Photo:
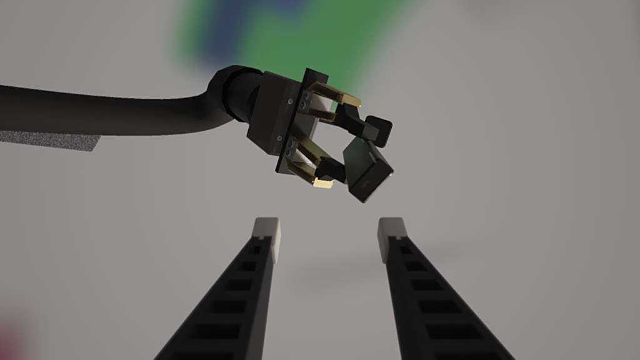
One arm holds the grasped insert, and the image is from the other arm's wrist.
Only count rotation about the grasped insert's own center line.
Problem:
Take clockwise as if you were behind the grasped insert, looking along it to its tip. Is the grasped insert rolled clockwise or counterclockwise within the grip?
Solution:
counterclockwise
